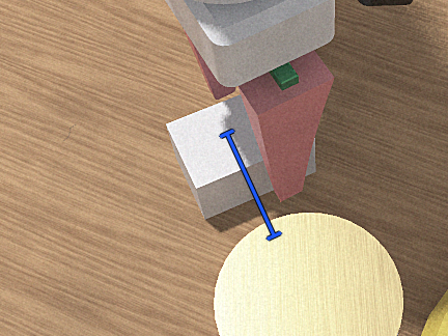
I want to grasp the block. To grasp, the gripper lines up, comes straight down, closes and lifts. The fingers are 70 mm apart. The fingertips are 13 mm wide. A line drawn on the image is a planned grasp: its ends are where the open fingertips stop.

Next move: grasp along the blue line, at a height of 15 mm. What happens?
A finger hits the block on the way in.
